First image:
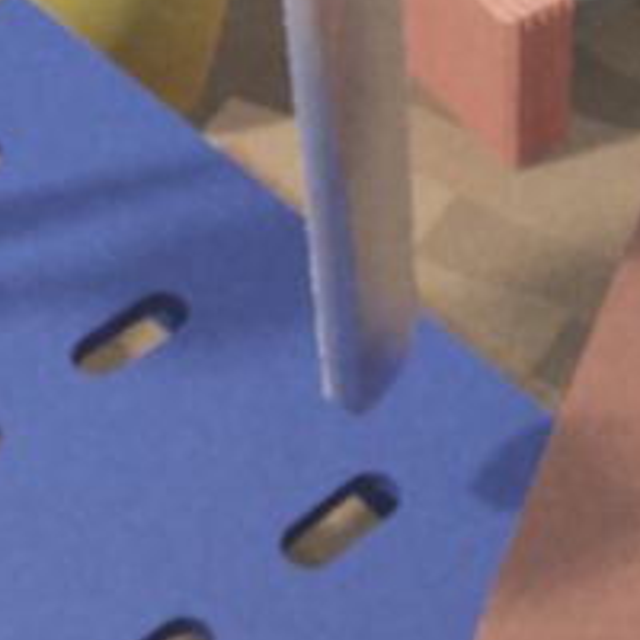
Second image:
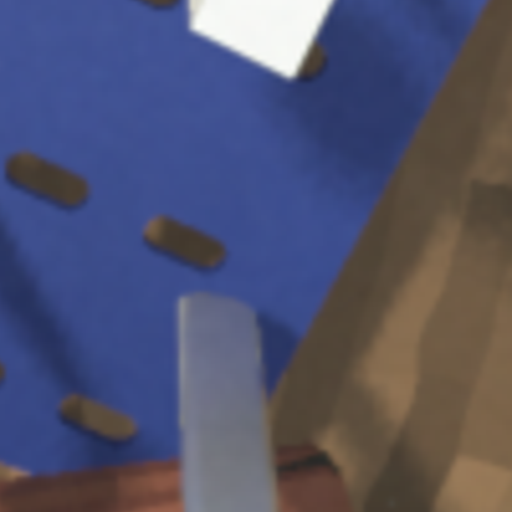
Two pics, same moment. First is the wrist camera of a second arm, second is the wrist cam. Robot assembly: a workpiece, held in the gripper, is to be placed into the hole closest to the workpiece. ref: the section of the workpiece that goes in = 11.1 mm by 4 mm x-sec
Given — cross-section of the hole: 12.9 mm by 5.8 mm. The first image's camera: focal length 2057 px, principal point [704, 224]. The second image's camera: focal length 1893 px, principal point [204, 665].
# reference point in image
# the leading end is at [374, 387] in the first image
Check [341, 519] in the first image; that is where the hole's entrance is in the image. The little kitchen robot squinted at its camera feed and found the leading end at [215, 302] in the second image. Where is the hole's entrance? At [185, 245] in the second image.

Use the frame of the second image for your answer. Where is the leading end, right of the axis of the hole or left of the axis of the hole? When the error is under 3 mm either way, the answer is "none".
right

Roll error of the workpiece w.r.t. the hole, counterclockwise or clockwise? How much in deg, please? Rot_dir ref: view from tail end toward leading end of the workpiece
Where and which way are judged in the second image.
counterclockwise, 13.9 degrees

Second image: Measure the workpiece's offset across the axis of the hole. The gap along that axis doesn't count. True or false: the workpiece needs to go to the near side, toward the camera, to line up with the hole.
True

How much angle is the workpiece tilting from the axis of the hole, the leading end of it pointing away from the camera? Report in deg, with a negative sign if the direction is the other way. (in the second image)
-0.3
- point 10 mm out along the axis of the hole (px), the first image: [334, 455]
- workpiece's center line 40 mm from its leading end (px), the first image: [350, 56]
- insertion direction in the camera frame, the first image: [-0.07, 0.67, 0.74]
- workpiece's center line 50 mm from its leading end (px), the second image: [228, 463]
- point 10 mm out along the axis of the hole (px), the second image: [187, 269]
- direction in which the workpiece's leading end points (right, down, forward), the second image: [-0.02, -0.54, 0.84]
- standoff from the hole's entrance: 16 mm
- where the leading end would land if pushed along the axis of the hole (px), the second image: [211, 261]
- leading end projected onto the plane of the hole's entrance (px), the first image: [382, 493]
